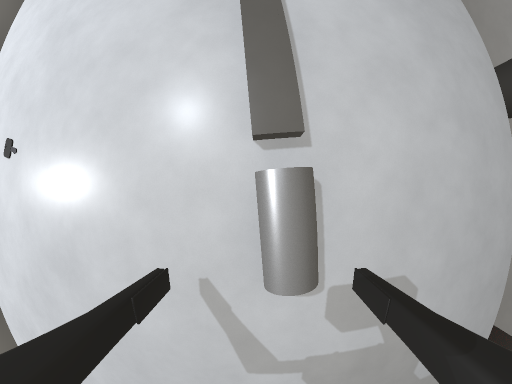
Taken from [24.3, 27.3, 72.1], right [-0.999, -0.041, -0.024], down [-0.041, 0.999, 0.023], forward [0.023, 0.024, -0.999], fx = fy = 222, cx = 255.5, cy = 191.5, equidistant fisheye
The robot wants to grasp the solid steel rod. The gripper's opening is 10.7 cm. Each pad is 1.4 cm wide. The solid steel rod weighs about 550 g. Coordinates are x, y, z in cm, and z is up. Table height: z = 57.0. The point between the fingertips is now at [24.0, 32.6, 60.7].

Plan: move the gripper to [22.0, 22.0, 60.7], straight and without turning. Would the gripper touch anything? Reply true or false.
false

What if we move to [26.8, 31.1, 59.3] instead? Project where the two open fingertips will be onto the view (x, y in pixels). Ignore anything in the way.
[139, 243] and [305, 248]
